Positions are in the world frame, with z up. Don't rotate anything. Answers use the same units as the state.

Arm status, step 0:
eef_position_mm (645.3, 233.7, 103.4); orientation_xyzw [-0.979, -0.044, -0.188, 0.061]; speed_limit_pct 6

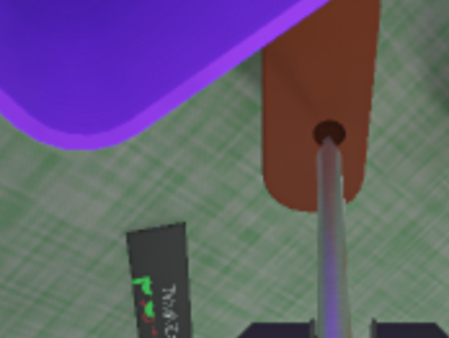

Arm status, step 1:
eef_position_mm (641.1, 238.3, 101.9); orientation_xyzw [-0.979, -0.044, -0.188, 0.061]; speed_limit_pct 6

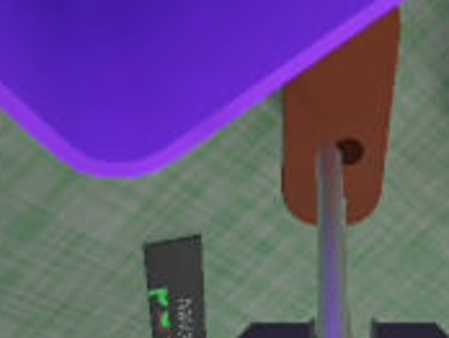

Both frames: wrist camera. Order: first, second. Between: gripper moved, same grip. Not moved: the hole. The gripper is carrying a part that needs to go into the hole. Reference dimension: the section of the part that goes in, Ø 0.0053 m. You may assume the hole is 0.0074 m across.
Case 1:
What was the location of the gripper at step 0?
(645.3, 233.7, 103.4)
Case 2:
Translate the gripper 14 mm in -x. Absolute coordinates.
(627.1, 238.3, 101.9)
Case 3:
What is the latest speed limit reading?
6%
